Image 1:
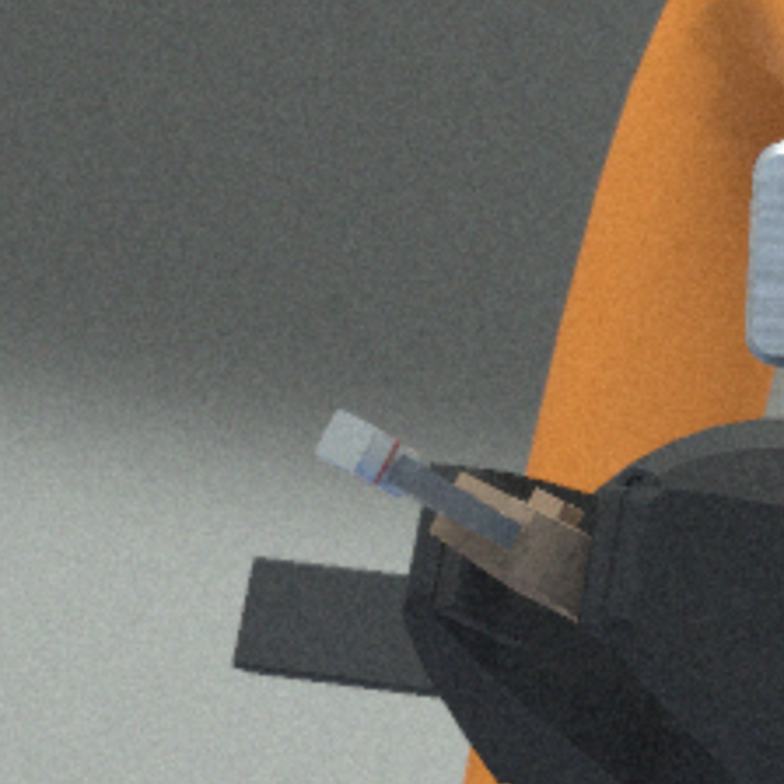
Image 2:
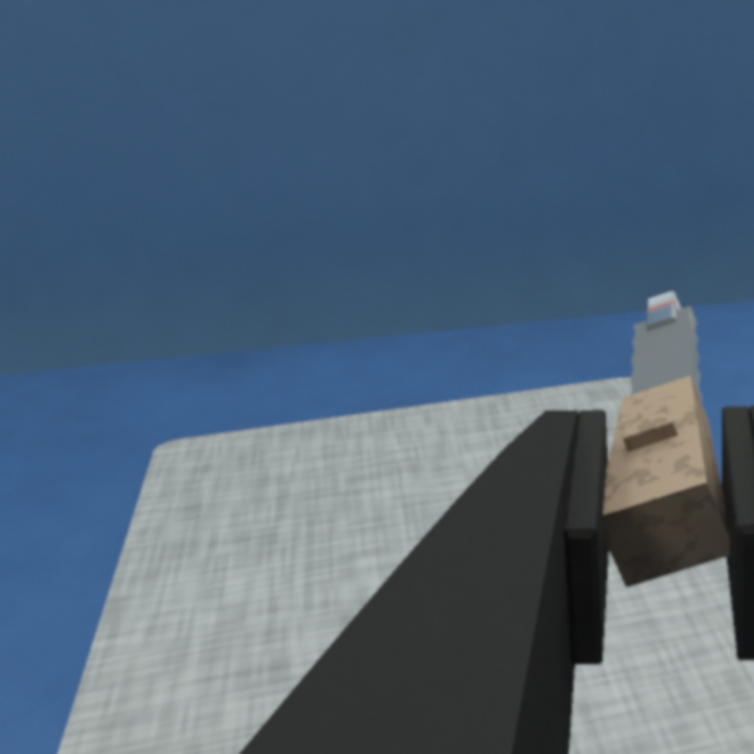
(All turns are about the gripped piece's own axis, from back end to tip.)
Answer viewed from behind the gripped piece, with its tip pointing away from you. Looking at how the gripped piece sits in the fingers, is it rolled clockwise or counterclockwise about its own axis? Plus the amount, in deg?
Counterclockwise, 19 degrees

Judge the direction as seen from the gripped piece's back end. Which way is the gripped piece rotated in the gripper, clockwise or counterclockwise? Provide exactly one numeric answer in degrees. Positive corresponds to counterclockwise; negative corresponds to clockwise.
+19

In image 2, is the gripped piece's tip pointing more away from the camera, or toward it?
Away

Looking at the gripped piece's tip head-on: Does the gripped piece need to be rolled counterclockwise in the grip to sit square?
Yes

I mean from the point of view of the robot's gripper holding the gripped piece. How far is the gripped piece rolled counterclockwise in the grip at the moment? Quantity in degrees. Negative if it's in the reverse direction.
+19
